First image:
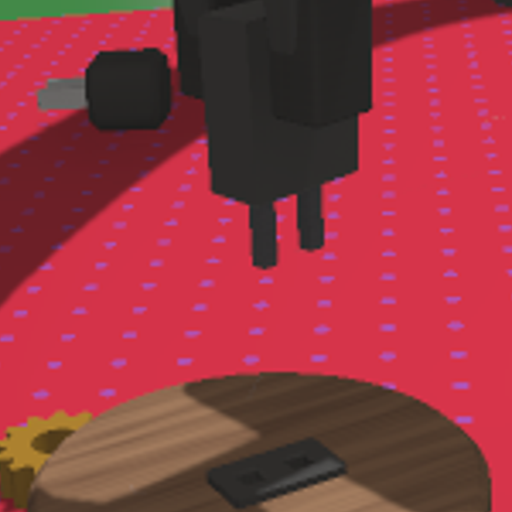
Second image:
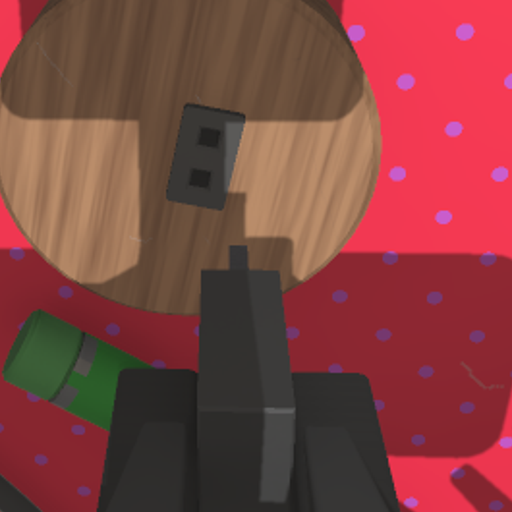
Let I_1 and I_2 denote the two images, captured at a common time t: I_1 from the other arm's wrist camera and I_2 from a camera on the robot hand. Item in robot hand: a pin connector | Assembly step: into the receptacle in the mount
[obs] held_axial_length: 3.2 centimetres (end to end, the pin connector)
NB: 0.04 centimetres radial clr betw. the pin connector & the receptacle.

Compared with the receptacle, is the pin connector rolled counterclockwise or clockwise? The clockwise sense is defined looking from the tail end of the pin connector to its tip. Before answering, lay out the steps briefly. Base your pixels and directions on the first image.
Across its tip, its midline runs from (258, 267) to (318, 244)
Matched to the receptacle, that would run from (253, 265) to (323, 246)
So it's rolled about 12° counterclockwise
Answer: counterclockwise
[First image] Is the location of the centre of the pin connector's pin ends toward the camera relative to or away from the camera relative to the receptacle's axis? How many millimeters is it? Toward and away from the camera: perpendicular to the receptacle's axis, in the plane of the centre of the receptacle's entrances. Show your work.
The first image: tip at (288, 256), receptacle at (275, 468)
The second image: tip at (237, 278), receptacle at (204, 159)
Let g be the gap along the axis, d the offset away from the first image's camera, and s the offset to the right in the first image
s ≈ 3.3 mm
In the first image it looks 27.6 mm out along the axis: 0.87 g + 0.5 d = 27.6
In the second image it looks 15.3 mm out along the axis: 0.46 g - 0.54 d - 0.7 s = 15.3
Solving: g = 33.9 mm, d = -3.8 mm
Answer: toward, 3.8 mm
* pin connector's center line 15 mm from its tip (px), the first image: (283, 143)
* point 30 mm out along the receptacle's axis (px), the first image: (264, 275)
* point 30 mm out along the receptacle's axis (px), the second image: (201, 262)
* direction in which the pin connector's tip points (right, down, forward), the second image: [0.07, -0.38, 0.92]
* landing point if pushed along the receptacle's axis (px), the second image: (233, 159)
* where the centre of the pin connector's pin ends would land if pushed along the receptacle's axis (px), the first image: (299, 479)
